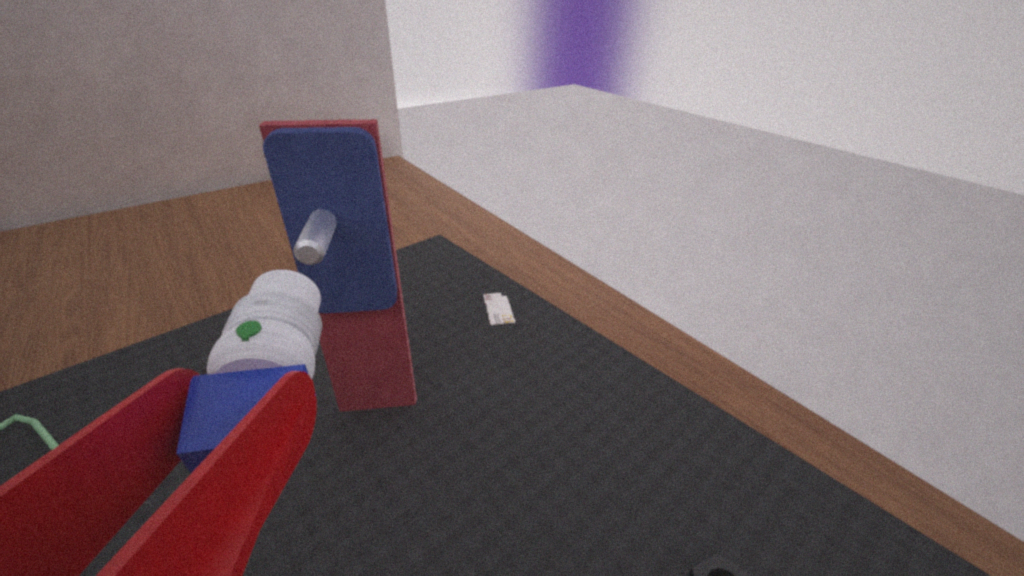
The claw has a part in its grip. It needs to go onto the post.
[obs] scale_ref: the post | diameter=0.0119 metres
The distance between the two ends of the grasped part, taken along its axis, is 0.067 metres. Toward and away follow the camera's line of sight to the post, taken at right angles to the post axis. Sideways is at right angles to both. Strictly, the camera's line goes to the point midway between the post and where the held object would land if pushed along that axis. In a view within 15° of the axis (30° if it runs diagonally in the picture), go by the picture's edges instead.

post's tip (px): (308, 254)
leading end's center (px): (286, 295)
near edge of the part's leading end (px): (297, 272)
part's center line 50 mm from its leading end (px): (250, 404)
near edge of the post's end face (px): (311, 246)
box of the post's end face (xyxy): [297, 245, 319, 263]
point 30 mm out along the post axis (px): (289, 296)
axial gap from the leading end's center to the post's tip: 28.3 mm
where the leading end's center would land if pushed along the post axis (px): (304, 256)
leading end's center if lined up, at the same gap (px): (290, 293)
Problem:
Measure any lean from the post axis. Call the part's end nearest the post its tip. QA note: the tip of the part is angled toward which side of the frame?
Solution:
Left
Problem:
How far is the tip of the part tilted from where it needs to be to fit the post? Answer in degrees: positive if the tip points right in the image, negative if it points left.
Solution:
-3.6°
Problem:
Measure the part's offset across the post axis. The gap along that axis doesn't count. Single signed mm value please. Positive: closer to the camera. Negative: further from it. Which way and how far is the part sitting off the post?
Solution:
-1.3
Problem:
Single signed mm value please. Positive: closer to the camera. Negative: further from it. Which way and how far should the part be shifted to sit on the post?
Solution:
1.3
